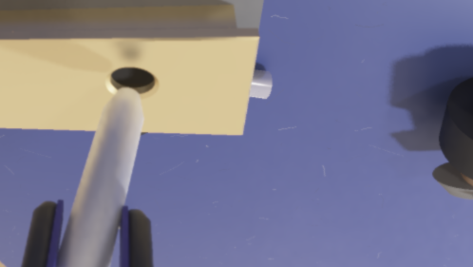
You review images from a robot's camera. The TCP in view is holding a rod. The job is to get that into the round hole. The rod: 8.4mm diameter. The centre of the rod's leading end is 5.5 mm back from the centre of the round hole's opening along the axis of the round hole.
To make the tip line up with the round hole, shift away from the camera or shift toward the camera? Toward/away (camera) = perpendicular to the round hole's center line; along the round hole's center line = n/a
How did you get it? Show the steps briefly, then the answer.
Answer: Tip at (128, 95), round hole at (132, 84)
Gap along the axis ≈ 5.5 mm
Pushed straight in, it lands at (130, 74)
Its miss has a component of 9.4 px toward the camera
Scale that way ≈ 2.81 px/mm
Offset = 9.4 / 2.81 = 3.3 mm
Answer: Away

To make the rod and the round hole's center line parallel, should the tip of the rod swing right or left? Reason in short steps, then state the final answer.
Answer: Tip at (128, 95)
30 mm back along its center line: (89, 239)
If it were straight, that would be at (115, 245)
The difference has a component of 27.0 px left
At about 6.17 px/mm, that's 27.0 / 6.17 = 4.4 mm
Its rear end leans asin(4.4 / 30) = 8° that way, so its tip points right
Answer: Left

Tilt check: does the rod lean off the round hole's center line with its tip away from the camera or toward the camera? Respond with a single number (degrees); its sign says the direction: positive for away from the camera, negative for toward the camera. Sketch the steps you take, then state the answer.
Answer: If it were straight, the rod would be seen about 54° from end-on
It's seen about 54° from end-on
Its rear end leans 54 - 54 = 0°
Answer: 0

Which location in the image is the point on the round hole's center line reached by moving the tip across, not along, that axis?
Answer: (130, 104)

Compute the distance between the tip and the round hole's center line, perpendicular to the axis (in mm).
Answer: 3.4 mm
